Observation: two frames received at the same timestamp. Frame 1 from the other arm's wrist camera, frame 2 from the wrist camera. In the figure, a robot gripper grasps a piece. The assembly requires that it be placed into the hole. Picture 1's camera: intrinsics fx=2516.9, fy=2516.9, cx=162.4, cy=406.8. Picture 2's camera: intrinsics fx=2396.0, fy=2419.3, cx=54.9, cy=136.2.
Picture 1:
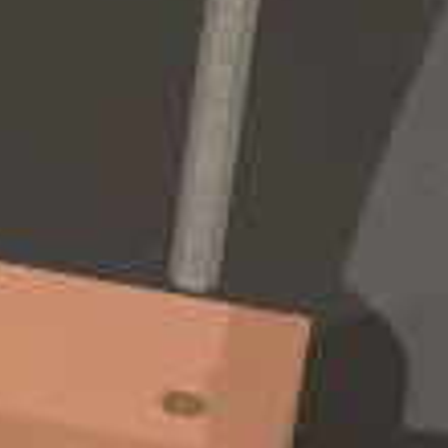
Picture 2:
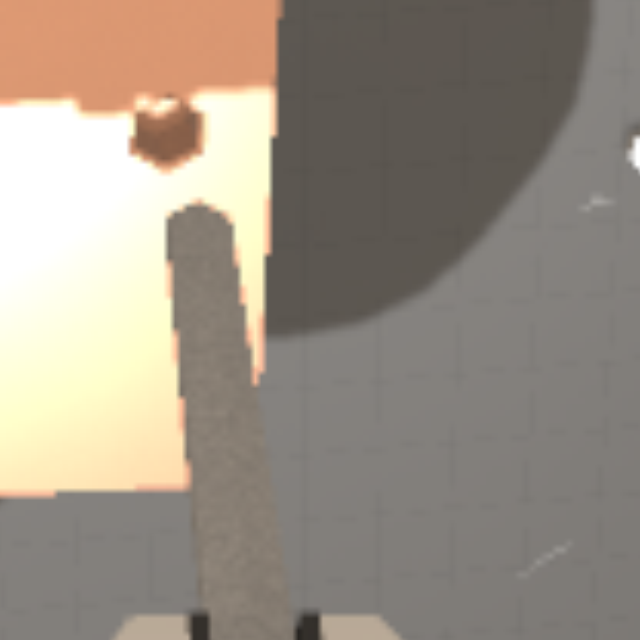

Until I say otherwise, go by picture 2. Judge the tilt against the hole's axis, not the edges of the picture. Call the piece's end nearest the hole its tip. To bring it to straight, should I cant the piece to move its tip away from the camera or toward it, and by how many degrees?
Tip toward the camera, 2°
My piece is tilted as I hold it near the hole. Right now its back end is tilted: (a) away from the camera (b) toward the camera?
b
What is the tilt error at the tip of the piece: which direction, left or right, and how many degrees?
Right, 5°
